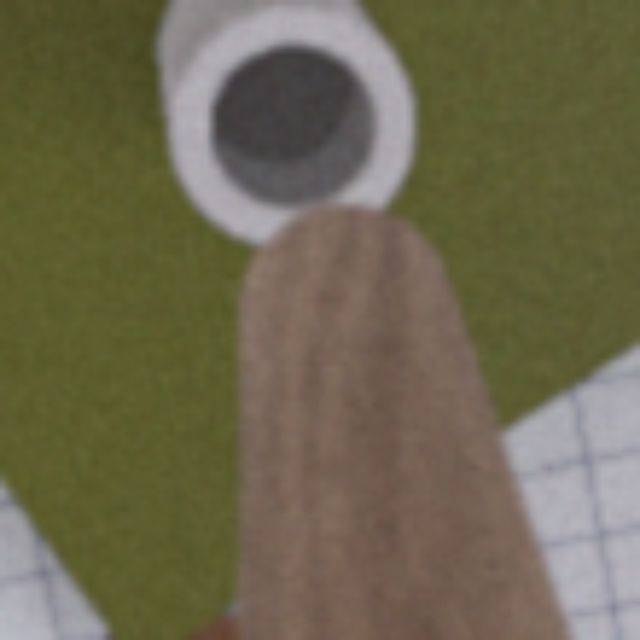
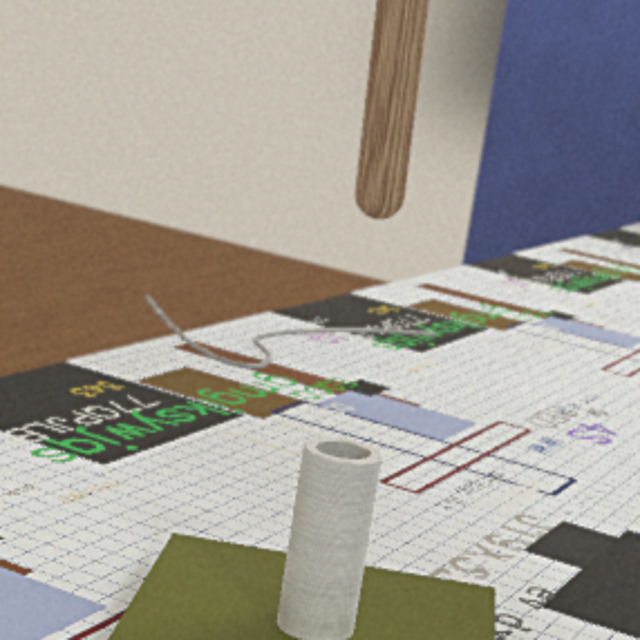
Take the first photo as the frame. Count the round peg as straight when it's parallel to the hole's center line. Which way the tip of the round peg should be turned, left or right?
It should be turned to the left.
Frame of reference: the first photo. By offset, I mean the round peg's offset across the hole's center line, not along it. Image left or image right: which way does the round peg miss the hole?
Image left
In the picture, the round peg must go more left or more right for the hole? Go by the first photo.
More right
